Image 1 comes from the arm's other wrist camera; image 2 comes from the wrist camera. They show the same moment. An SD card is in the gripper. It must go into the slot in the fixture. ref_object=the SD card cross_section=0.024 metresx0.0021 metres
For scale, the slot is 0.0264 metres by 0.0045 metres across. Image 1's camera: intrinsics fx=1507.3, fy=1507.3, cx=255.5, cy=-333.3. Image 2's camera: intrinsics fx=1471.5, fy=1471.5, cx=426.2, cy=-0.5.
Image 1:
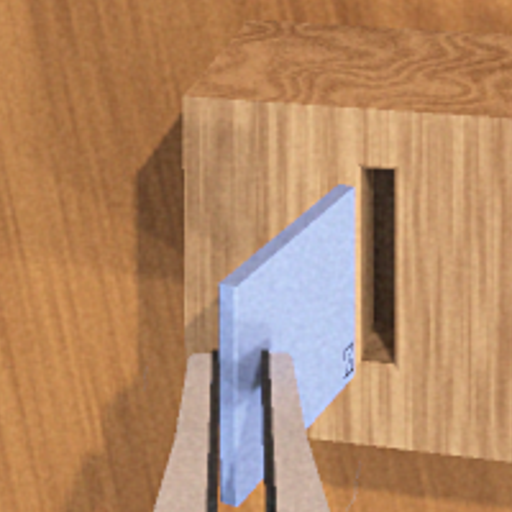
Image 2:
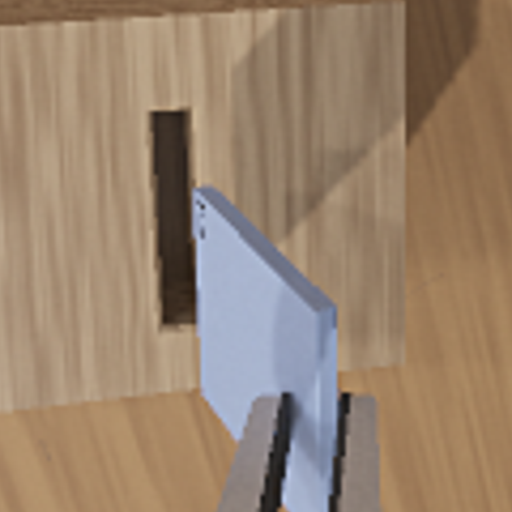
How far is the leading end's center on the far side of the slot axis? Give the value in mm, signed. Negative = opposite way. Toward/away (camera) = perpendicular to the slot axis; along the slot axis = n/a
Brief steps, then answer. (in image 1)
Image 1: leading end at (347, 278), slot at (376, 267)
Image 2: leading end at (206, 289), slot at (177, 221)
Let g be the gap along the axis, d the offset away from image 1's camera, and s the offset to the right in image 1
s ≈ -3.0 mm
In image 1 it looks 2.6 mm out along the axis: 0.42 g + 0.91 d + 0.01 s = 2.6
In image 2 it looks 7.8 mm out along the axis: 0.4 g - 0.82 d - 0.41 s = 7.8
Solving: g = 11.5 mm, d = -2.4 mm
Final answer: -2.4
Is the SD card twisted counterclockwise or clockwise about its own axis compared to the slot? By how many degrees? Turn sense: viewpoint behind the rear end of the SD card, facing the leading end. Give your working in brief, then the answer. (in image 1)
Across its leading end, its midline runs from (339, 277) to (355, 280)
Matched to the slot, that would run from (339, 277) to (355, 280)
So it's rolled about 0°
Final answer: 0°
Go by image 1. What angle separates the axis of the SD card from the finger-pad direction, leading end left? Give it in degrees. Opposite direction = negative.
-28
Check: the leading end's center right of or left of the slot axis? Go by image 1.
Left
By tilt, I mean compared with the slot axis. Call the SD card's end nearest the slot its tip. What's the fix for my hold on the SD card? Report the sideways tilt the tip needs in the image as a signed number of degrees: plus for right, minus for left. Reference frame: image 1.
-14°
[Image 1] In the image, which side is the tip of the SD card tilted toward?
Right
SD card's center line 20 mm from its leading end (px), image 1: (277, 347)
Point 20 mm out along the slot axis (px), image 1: (353, 338)
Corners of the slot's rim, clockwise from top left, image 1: (359, 168), (393, 170), (393, 366), (360, 362)
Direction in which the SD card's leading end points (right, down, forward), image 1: [0.46, -0.03, 0.89]
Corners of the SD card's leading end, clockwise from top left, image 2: (192, 187), (211, 183), (219, 387), (201, 392)
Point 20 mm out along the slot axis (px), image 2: (192, 299)
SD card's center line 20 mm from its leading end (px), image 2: (277, 372)
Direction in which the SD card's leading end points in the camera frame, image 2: [-0.47, -0.23, 0.85]
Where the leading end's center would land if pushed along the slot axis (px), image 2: (196, 246)
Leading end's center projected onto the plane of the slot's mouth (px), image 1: (361, 241)
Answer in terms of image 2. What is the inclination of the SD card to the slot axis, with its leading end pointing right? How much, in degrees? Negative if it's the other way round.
-14
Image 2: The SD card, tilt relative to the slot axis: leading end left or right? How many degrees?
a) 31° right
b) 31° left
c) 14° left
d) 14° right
c
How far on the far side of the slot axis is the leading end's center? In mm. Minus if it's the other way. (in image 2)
3.5
